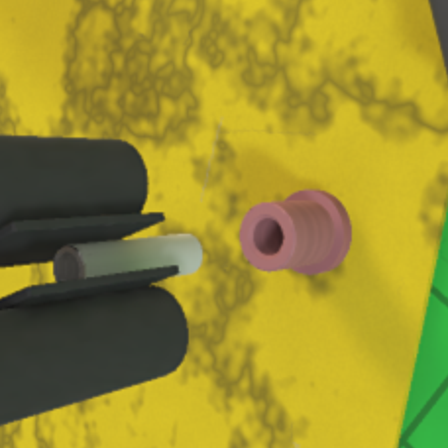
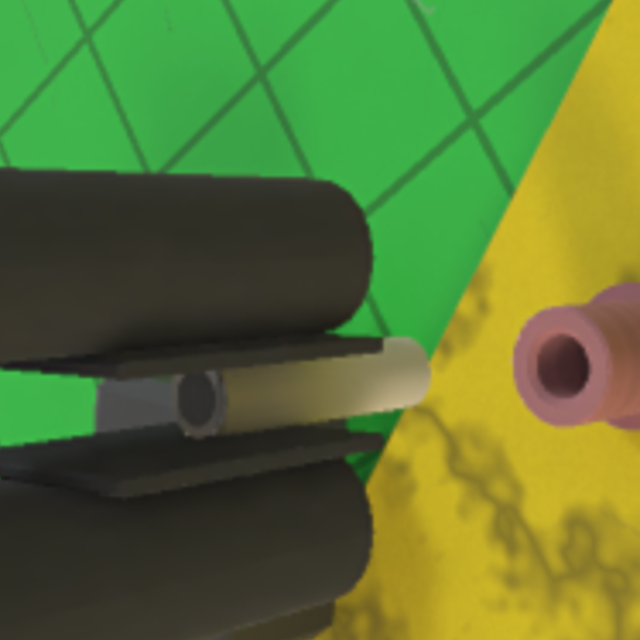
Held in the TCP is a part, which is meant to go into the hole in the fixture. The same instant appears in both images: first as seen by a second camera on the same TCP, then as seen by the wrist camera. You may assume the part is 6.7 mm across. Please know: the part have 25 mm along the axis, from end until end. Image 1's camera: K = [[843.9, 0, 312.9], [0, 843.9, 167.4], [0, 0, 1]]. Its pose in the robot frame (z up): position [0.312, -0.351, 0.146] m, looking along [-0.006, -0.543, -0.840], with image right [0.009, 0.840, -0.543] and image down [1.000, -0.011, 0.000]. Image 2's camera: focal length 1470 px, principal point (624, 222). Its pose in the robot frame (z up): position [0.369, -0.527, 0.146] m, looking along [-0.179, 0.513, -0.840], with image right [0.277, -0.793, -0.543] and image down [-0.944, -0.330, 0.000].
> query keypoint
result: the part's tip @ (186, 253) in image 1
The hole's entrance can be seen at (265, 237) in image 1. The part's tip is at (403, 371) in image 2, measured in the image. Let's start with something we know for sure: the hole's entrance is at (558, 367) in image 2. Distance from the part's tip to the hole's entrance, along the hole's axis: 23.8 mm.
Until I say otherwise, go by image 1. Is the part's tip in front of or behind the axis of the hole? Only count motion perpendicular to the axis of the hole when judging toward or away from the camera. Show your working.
Image 1: tip at (186, 253), hole at (265, 237)
Image 2: tip at (403, 371), hole at (558, 367)
Let g be the gap along the axis, d the offset away from image 1's camera, and s the offset downward in image 1
s ≈ 1.2 mm
In image 1 it looks 13.2 mm out along the axis: 0.59 g + 0.81 d - 0.01 s = 13.2
In image 2 it looks 14.5 mm out along the axis: 0.59 g - 0.76 d - 0.29 s = 14.5
Solving: g = 23.8 mm, d = -1.0 mm
So: In front
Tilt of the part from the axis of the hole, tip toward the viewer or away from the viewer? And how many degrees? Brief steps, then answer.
If it were straight, the part would be seen about 42° from end-on
It's seen about 42° from end-on
Its back end leans 42 - 42 = 0°
So: 0°
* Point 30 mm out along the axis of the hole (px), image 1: (154, 250)
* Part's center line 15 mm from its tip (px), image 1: (119, 262)
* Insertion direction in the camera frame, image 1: [0.54, 0.00, 0.84]
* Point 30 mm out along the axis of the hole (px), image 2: (365, 394)
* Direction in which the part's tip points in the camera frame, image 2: [0.54, 0.00, 0.84]
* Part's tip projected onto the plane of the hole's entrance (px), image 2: (551, 353)
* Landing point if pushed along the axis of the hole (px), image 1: (271, 243)
